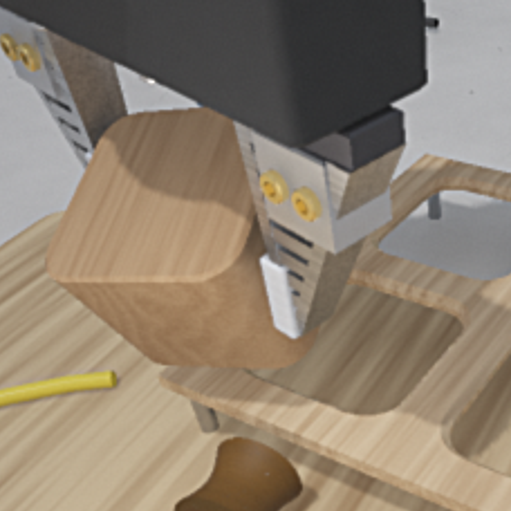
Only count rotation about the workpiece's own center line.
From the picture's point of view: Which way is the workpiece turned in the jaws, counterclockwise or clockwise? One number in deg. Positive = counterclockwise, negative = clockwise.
29

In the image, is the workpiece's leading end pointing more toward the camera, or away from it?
Away

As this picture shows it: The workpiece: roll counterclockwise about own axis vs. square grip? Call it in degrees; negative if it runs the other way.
29

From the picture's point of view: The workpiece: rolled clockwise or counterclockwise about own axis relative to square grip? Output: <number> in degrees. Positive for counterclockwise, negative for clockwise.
29

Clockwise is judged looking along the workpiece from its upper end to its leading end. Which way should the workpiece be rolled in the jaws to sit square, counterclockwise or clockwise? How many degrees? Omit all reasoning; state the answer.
29 degrees clockwise
